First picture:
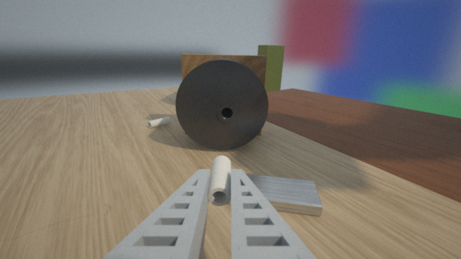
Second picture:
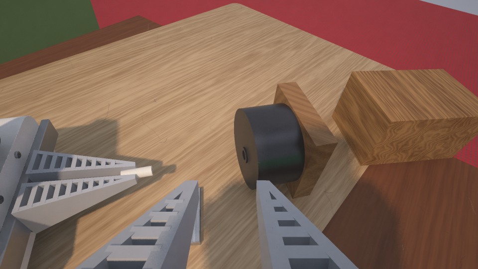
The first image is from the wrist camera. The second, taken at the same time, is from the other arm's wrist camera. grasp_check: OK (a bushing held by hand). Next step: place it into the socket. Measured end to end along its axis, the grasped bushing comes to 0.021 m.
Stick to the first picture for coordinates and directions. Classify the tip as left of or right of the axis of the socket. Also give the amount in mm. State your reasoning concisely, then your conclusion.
Tip at (221, 163), socket at (227, 113)
Gap along the axis ≈ 71.2 mm
Pushed straight in, it lands at (225, 114)
Its miss has a component of 1.5 px left
Scale that way ≈ 1.41 px/mm
Offset = 1.5 / 1.41 = 1.1 mm
=> left, 1.1 mm
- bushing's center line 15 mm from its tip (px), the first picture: (220, 185)
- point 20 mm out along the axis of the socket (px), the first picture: (226, 122)
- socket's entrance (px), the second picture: (243, 155)
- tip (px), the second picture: (152, 170)
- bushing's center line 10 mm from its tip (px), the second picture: (137, 173)
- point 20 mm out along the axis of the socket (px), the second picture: (219, 159)
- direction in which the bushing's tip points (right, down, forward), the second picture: [0.96, -0.15, 0.23]
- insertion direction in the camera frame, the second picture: [0.96, -0.15, 0.23]
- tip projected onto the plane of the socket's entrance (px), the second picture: (243, 154)
